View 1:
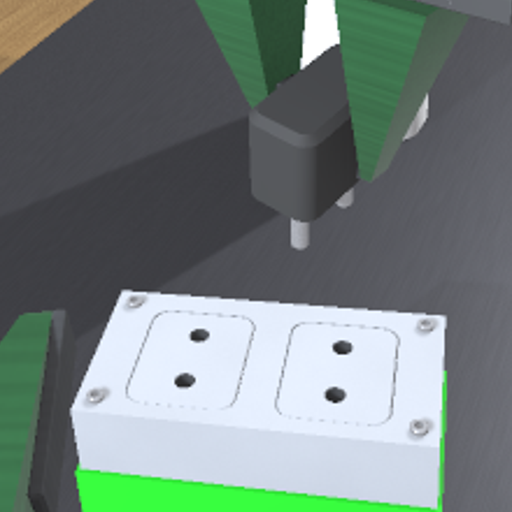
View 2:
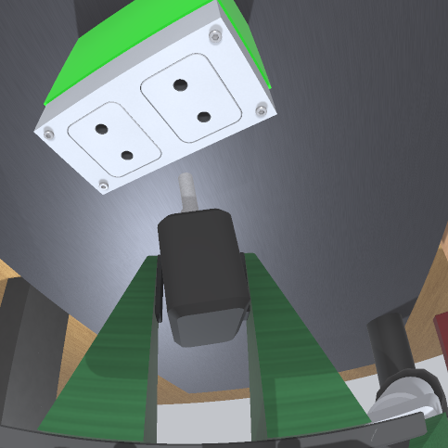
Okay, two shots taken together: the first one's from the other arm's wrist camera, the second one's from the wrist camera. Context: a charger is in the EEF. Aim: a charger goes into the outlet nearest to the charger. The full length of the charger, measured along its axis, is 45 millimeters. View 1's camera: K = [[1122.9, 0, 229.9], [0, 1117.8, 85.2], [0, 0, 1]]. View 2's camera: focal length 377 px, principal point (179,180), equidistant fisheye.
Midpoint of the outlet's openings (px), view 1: (339,370)
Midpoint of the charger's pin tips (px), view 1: (322,222)
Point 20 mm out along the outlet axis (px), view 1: (337,315)
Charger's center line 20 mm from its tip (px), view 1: (323,166)
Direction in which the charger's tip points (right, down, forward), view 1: [0.04, 0.78, 0.62]
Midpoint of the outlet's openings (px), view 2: (192,101)
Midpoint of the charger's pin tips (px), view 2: (185,194)
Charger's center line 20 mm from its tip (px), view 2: (195,248)
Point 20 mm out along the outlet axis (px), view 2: (193,130)
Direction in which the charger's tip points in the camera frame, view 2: [-0.13, -0.78, 0.61]
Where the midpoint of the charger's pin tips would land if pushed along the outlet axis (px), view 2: (185,105)
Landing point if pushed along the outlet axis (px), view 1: (326,370)

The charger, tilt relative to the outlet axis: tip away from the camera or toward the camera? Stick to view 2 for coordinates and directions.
Toward

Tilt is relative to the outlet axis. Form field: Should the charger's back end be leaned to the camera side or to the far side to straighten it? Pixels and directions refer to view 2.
The back end should be leaned 6.7° to the camera side.

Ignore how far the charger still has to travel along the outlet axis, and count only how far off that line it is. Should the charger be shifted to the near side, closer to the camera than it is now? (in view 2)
Yes

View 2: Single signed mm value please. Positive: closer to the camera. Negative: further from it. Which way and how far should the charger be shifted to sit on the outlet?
2

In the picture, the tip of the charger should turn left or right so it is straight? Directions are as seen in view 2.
right

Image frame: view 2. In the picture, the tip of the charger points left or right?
left

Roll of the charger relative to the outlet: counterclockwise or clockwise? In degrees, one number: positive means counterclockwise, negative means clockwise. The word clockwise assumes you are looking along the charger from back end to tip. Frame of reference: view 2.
-29.7

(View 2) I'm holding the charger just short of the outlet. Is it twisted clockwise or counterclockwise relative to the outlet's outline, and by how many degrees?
Clockwise, 29.7 degrees.

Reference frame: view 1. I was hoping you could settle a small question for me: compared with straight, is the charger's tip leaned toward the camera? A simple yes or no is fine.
No

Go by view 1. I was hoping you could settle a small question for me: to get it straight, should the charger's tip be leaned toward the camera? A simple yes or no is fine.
Yes
